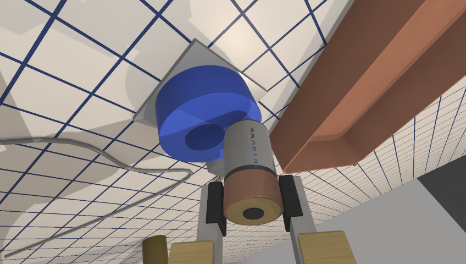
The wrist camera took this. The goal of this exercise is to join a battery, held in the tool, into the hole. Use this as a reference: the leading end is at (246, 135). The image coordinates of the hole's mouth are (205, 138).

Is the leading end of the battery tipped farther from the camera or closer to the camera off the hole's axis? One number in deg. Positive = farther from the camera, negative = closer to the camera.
+12
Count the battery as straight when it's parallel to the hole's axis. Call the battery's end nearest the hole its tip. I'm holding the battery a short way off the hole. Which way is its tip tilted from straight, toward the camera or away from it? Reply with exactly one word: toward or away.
away
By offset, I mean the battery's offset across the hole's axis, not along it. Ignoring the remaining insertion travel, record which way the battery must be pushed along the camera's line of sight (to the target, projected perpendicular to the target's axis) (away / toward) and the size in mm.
Away, 7.4 mm
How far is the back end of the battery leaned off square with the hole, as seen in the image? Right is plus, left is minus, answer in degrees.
-14°
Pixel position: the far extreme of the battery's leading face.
(249, 150)
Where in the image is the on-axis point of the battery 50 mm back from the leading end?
(251, 194)
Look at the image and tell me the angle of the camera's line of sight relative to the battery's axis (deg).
44 degrees
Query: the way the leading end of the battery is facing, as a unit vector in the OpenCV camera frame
[-0.02, -0.68, 0.74]
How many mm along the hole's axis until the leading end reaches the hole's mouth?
16.6 mm
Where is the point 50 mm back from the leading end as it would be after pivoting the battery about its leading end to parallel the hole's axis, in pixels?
(273, 197)
